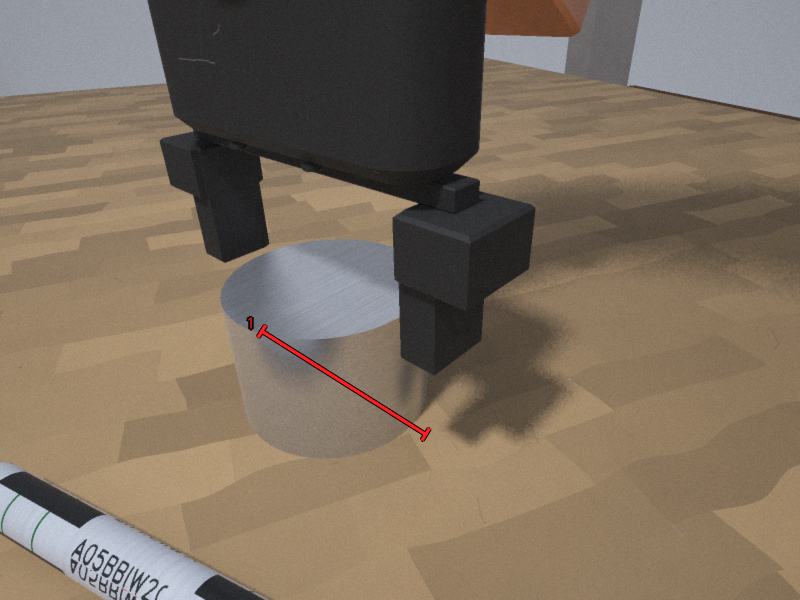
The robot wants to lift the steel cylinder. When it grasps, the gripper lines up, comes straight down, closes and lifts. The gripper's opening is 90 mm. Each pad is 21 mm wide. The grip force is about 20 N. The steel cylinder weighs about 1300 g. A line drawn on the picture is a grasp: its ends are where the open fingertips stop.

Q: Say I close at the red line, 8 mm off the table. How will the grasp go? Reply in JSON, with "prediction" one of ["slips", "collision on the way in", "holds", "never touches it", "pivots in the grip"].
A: {"prediction": "holds"}

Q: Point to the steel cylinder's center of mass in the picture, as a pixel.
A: (331, 338)
